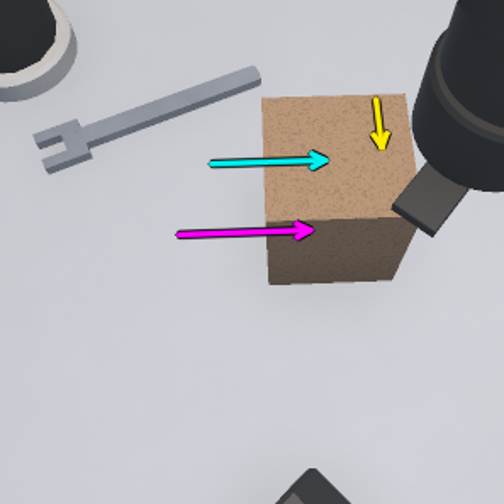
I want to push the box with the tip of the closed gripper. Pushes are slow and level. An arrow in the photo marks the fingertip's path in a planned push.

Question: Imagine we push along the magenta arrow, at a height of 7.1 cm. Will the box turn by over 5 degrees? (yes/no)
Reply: yes
